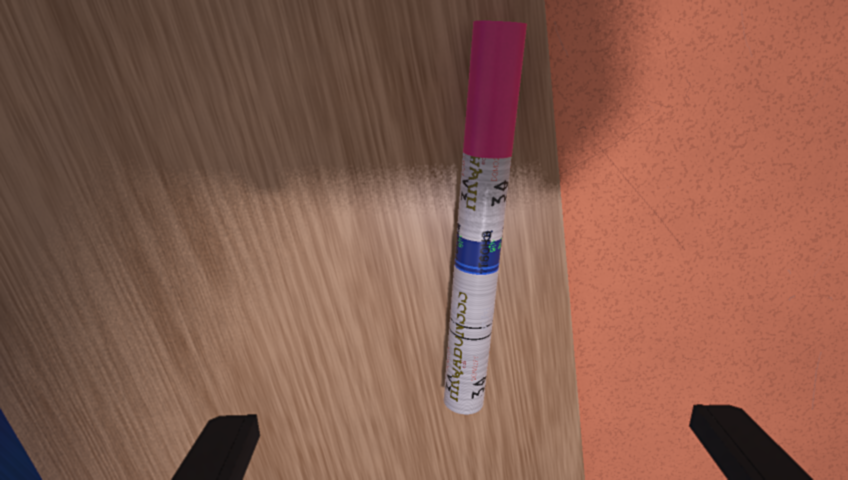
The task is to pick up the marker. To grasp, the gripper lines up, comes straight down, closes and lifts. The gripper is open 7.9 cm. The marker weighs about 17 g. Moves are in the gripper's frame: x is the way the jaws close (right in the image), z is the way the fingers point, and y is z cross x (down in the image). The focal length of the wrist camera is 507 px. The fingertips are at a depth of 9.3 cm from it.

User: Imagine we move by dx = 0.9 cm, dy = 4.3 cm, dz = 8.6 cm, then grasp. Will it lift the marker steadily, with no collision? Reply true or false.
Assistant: false

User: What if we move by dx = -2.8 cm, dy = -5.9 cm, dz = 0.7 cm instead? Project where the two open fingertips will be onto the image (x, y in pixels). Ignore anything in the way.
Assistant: (44, 88) and (554, 80)

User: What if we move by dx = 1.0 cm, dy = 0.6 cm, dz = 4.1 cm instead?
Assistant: (346, 330) and (646, 325)

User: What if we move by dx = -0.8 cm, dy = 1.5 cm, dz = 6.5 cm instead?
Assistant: (298, 318) and (551, 313)
